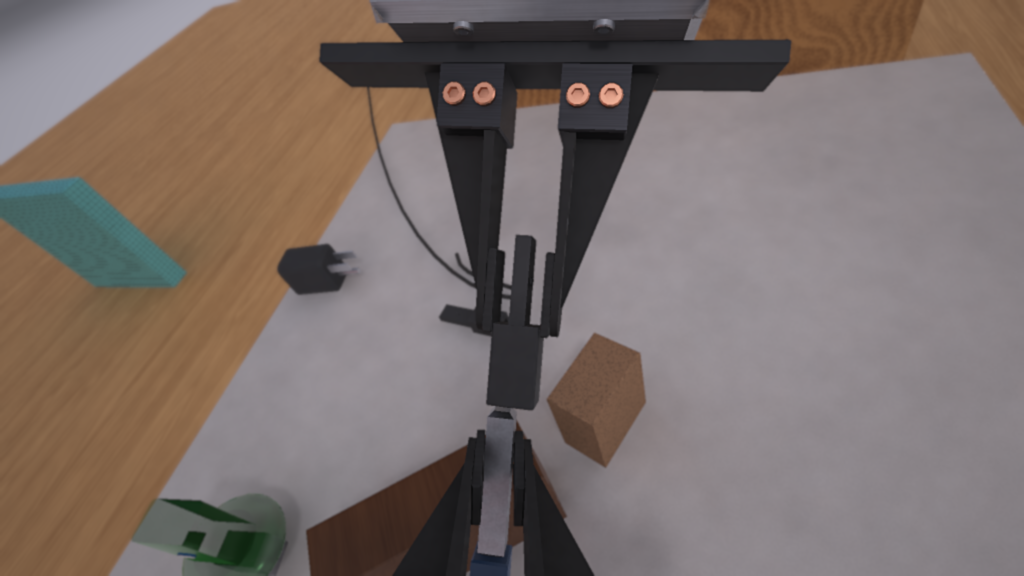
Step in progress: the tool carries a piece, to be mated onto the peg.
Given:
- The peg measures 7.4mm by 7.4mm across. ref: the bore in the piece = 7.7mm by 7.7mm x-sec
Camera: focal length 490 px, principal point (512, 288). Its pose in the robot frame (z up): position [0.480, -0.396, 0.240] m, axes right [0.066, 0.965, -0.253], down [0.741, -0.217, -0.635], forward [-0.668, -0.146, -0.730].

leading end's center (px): (513, 403)
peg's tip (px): (502, 408)
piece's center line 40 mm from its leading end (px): (524, 259)
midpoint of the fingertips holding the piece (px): (518, 332)
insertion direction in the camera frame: [-0.07, 1.00, 0.06]
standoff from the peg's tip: 2.4 mm
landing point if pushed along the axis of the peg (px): (512, 411)
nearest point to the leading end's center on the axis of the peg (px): (503, 400)

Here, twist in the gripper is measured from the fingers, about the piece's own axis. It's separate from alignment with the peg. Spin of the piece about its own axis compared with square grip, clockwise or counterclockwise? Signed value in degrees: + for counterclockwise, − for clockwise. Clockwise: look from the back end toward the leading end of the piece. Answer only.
0

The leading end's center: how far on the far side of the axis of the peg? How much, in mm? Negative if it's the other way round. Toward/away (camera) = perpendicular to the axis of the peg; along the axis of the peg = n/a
-1.8

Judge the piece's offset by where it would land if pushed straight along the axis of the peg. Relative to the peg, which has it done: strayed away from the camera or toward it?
toward

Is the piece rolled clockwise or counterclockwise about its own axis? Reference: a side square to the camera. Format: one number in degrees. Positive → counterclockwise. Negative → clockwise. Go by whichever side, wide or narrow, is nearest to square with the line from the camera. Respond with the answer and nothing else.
-9

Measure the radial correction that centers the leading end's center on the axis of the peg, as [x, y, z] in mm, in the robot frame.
[-1.6, -2.8, -0.4]

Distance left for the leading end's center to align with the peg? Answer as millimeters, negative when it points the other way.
2.8

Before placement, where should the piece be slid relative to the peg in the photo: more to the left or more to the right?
It should be slid more to the left.

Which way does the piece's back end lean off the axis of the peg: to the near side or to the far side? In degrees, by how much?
far side, 4 deg

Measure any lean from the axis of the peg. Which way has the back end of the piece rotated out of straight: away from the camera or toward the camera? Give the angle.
Away from the camera, 4°

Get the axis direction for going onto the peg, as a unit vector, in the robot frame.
[0.69, -0.30, -0.66]

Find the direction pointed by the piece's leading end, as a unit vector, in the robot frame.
[0.74, -0.29, -0.60]
